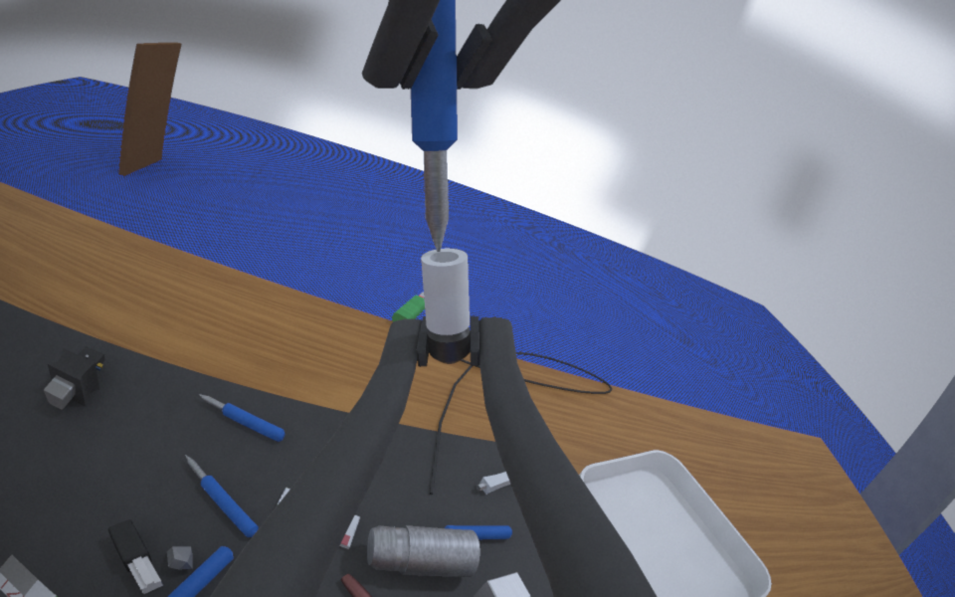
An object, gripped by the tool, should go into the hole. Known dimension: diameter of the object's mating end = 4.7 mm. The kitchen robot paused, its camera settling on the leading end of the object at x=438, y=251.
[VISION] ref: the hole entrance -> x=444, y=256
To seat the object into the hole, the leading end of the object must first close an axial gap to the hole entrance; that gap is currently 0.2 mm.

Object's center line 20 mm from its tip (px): x=435, y=153
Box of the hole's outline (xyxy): [429, 251, 458, 262]
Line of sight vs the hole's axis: 68°
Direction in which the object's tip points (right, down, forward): [0.01, 0.94, 0.35]
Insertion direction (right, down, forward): [0.02, 0.89, 0.45]
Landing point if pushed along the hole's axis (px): x=438, y=252
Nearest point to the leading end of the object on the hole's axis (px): x=444, y=256
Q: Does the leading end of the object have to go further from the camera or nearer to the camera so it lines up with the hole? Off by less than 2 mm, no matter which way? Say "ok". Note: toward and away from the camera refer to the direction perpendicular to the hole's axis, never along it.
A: Nearer
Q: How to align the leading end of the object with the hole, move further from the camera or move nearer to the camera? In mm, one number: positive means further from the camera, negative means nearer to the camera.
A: -2.7
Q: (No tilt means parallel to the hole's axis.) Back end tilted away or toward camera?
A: away
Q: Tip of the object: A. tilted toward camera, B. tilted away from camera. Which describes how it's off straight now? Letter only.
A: A
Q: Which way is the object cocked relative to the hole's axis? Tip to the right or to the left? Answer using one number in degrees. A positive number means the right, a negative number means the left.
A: -1
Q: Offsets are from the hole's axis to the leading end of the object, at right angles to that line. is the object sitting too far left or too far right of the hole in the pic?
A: too far left
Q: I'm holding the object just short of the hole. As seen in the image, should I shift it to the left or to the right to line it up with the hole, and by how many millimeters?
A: To the right, 1.1 mm
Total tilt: 6°
